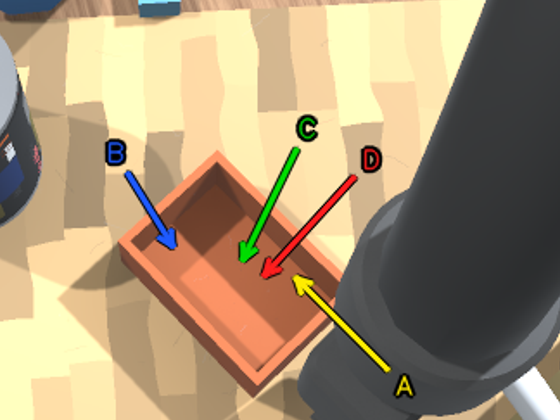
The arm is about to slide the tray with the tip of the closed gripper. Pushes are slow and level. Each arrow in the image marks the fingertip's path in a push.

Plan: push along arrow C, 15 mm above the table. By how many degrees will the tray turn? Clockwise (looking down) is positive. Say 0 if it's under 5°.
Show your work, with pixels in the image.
The push goes from (296, 149) to (243, 259).
In the image, it goes mostly down.
The center of mass is at (234, 276).
The push's line passes through the center of mass.
Pushing down, through the center of mass, slides it with almost no turn.
Answer: 0
